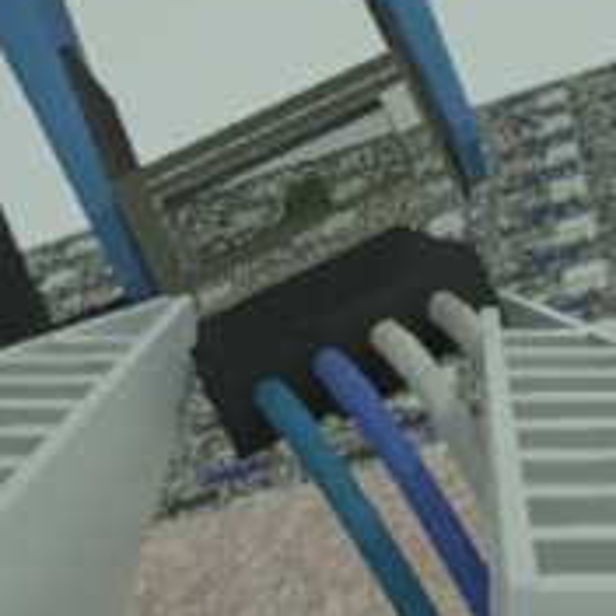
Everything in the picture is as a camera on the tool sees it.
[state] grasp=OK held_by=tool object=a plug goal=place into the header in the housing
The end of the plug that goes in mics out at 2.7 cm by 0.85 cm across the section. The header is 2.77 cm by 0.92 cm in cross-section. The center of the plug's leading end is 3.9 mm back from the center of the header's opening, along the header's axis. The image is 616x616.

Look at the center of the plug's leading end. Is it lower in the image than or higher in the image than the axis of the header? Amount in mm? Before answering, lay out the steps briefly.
Leading end at [305, 310], header at [285, 183]
Gap along the axis ≈ 3.9 mm
Pushed straight in, it lands at [308, 311]
Its miss has a component of 127.3 px down in the image
Scale that way ≈ 8.9 px/mm
Offset = 127.3 / 8.9 = 14.3 mm
Answer: 14.3 mm lower
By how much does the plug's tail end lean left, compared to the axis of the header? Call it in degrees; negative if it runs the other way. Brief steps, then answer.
Leading end at [305, 310]
20 mm back along its center line: [347, 342]
If it were straight, that would be at [282, 307]
The difference has a component of 63.4 px right
At about 10.46 px/mm, that's 63.4 / 10.46 = 6.1 mm
Its tail end leans asin(6.1 / 20) = 18° that way, so its leading end points left
Answer: -18
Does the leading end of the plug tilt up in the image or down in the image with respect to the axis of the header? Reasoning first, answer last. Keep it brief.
Leading end at [305, 310]
20 mm back along its center line: [347, 342]
If it were straight, that would be at [282, 307]
The difference has a component of 34.3 px down in the image
At about 10.46 px/mm, that's 34.3 / 10.46 = 3.3 mm
Its tail end leans asin(3.3 / 20) = 9° that way, so its leading end points up in the image
Answer: up
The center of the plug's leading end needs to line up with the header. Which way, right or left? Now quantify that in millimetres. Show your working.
Leading end at [305, 310], header at [285, 183]
Gap along the axis ≈ 3.9 mm
Pushed straight in, it lands at [308, 311]
Its miss has a component of 23.7 px right
Scale that way ≈ 8.9 px/mm
Offset = 23.7 / 8.9 = 2.7 mm
Answer: 2.7 mm left
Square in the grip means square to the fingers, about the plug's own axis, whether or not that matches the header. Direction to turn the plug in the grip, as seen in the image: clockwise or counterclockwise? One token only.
clockwise
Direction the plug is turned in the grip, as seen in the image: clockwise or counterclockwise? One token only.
counterclockwise
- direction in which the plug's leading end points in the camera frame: [-0.30, -0.15, 0.94]
